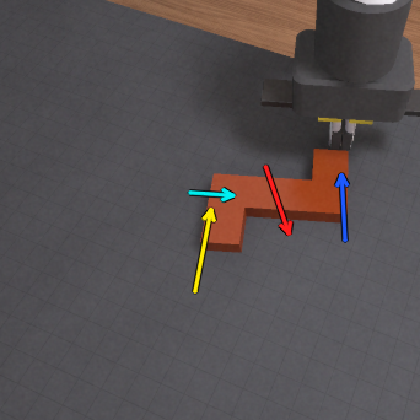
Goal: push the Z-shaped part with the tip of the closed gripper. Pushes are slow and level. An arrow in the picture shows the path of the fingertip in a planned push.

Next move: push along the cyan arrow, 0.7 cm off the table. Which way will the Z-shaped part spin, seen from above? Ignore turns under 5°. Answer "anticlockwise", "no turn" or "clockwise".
no turn
